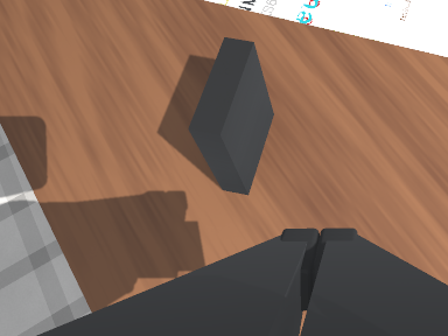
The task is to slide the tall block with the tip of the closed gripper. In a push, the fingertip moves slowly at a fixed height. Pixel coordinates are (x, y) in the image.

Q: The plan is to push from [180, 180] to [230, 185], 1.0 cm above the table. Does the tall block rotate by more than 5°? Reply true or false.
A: true

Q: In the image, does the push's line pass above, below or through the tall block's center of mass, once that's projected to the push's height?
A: Below it

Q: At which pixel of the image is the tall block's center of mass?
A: [237, 120]

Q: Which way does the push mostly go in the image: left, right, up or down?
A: right
